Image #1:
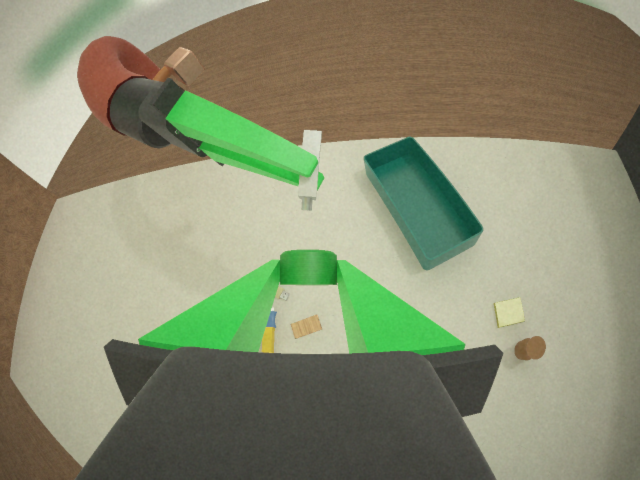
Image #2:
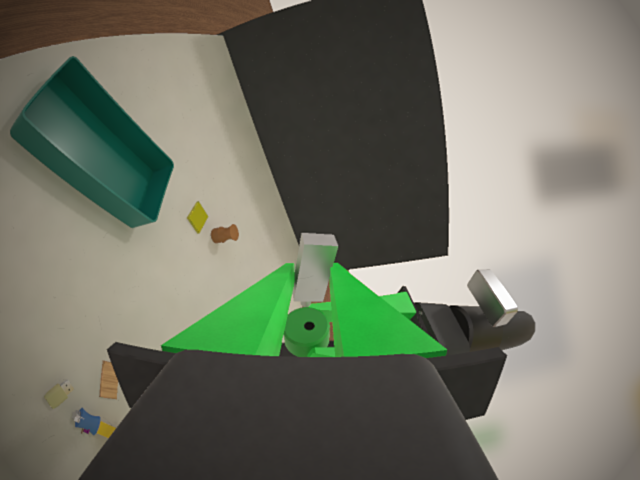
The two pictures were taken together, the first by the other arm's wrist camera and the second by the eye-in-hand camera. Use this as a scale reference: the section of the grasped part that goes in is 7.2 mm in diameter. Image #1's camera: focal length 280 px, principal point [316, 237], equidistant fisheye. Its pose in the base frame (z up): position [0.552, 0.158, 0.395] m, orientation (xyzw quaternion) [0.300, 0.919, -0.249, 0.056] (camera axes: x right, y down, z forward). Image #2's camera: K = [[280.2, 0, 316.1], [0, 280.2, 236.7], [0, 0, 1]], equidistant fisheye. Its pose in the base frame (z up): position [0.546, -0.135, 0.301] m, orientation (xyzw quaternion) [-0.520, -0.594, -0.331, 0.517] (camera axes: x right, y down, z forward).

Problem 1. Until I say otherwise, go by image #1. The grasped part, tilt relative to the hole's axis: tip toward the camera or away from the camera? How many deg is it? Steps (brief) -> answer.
Tip at [306, 210]
50 mm back along its center line: [312, 139]
If it were straight, that would be at [307, 145]
The difference has a component of 7.1 px toward the camera
At about 0.69 px/mm, that's 7.1 / 0.69 = 10.3 mm
Its tail end leans asin(10.3 / 50) = 12° that way, so its tip points away from the camera
=> 12° away
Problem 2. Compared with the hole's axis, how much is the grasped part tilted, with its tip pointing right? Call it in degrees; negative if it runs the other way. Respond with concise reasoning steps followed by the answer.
Tip at [306, 210]
50 mm back along its center line: [312, 139]
If it were straight, that would be at [307, 145]
The difference has a component of 5.2 px right
At about 1.4 px/mm, that's 5.2 / 1.4 = 3.7 mm
Its tail end leans asin(3.7 / 50) = 4° that way, so its tip points left
=> -4
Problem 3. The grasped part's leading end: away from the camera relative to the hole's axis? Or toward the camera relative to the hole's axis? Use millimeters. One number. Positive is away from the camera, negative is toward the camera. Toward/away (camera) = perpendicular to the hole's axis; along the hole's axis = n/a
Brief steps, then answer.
Image #1: tip at [306, 210], hole at [306, 252]
Image #2: tip at [305, 303], hole at [309, 325]
Let g be the gap along the axis, d the offset away from image #1's camera, and s the offset to the right in image #1
s ≈ 0.0 mm
In image #1 it looks 28.4 mm out along the axis: 0.99 g - 0.13 d = 28.4
In image #2 it looks -1.9 mm across the axis (right is positive): -0.99 d - 0.14 s = -1.9
Solving: g = 28.9 mm, d = 1.9 mm
=> 1.9
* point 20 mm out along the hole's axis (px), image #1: [306, 222]
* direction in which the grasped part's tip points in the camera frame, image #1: [-0.08, 1.00, 0.02]
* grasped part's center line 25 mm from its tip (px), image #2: [311, 276]
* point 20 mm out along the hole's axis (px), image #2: [308, 310]
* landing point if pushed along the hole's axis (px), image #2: [306, 326]
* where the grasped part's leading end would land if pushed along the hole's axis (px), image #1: [306, 252]
